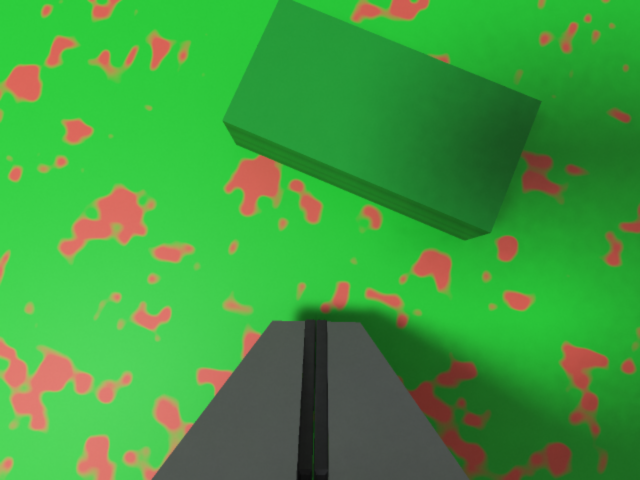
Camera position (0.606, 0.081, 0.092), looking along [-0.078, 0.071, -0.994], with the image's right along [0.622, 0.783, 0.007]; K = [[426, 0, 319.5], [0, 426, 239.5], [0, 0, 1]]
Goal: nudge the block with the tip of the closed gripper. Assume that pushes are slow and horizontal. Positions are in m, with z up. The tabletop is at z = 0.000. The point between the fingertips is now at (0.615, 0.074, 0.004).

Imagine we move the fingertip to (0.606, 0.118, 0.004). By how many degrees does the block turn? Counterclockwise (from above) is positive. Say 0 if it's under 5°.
29
